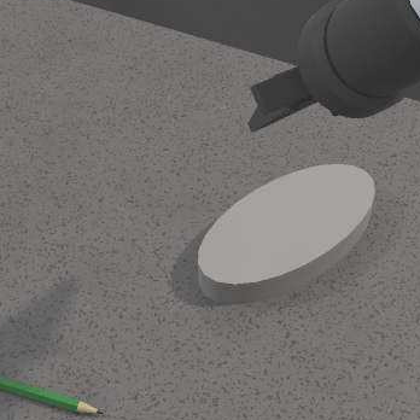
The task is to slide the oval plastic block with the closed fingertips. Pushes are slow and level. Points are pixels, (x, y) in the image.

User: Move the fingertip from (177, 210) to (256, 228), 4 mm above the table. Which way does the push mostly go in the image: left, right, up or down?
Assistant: right

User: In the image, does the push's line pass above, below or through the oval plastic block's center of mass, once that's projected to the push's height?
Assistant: Through it

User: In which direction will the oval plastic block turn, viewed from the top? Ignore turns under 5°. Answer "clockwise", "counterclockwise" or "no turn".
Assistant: no turn
